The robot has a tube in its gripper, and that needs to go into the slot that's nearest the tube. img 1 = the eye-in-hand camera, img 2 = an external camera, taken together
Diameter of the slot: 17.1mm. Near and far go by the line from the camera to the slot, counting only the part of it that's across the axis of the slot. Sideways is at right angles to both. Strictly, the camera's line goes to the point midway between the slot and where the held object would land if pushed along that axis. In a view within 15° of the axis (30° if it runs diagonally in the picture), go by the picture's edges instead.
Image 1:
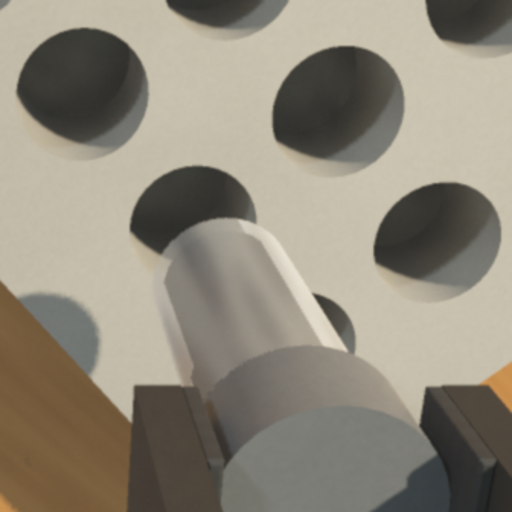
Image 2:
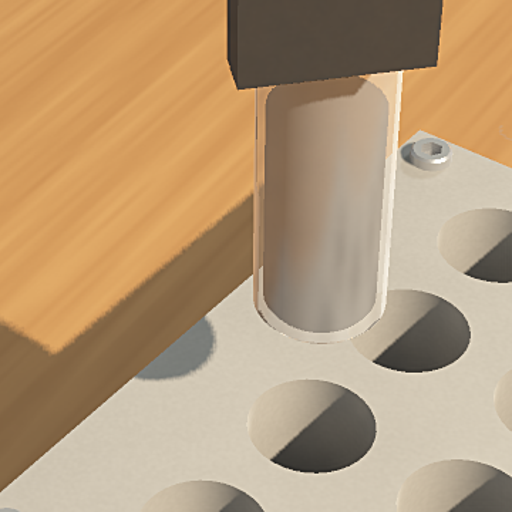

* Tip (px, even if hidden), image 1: x=219, y=282
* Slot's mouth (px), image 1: x=192, y=227
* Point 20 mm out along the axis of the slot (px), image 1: x=217, y=279
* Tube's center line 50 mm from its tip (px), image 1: x=315, y=485
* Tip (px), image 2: x=318, y=303
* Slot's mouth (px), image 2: x=311, y=424
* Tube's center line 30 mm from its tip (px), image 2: x=326, y=108
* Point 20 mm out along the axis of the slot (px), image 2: x=316, y=314
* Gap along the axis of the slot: 0.0218 m
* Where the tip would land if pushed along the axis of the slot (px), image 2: x=313, y=424
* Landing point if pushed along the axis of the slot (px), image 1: x=193, y=225

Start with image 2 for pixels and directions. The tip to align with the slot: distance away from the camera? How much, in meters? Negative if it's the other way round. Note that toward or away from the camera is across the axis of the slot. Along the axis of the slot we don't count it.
-0.0001

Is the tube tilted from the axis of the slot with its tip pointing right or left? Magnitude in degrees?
0°

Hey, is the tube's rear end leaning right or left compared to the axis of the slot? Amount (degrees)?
0°

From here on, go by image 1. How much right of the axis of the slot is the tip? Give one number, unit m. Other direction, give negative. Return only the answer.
0.0001
